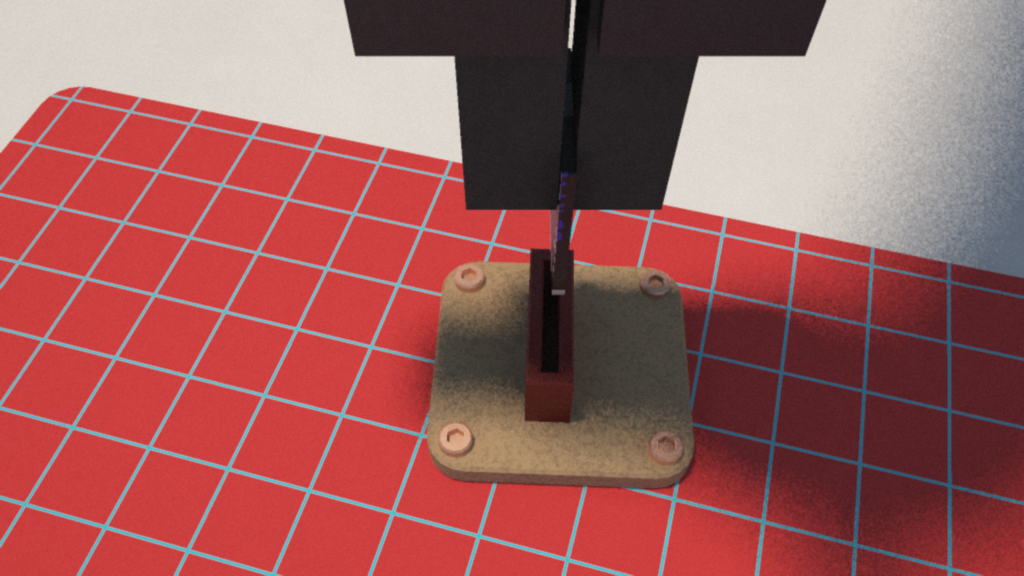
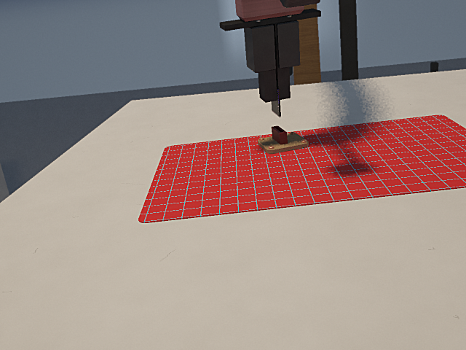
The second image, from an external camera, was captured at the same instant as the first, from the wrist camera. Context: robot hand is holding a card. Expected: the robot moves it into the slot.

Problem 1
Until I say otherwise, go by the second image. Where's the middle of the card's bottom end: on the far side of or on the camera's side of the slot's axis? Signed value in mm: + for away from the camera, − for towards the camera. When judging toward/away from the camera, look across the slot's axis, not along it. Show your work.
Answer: The second image: lower end at x=276, y=114, slot at x=278, y=129
The first image: lower end at x=556, y=234, slot at x=551, y=312
Let g be the gap along the axis, d the offset away from the second image's camera, and s the offset to the right in the second image
s ≈ -1.2 mm
In the second image it looks 17.0 mm out along the axis: 0.96 g + 0.28 d = 17.0
In the first image it looks 13.3 mm out along the axis: 0.57 g + 0.79 d - 0.21 s = 13.3
Solving: g = 16.3 mm, d = 4.7 mm
Answer: 4.7

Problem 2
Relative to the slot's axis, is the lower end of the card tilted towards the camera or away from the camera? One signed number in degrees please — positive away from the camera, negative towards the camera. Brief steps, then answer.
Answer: If it were straight, the card would be seen about 76° from end-on
It's seen about 71° from end-on
Its top leans 76 - 71 = 5° towards the camera, so its lower end points away from the camera
Answer: 5

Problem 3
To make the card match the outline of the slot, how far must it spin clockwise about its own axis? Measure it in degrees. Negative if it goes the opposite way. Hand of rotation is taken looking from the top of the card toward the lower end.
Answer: 2

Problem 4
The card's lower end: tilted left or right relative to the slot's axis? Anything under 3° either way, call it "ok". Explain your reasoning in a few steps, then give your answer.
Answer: Lower end at x=276, y=114
10 mm back along its center line: x=275, y=105
If it were straight, that would be at x=275, y=105
The difference has a component of 0.3 px right
At about 0.9 px/mm, that's 0.3 / 0.9 = 0.3 mm
Its top leans asin(0.3 / 10) = 2° that way, so its lower end points left
Answer: ok
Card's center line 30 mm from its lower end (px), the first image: x=566, y=116
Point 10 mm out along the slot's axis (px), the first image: x=553, y=279
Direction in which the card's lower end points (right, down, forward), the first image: [-0.01, 0.52, 0.85]
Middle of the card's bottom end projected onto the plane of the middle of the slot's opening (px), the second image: x=277, y=128
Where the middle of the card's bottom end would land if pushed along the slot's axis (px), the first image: x=552, y=290
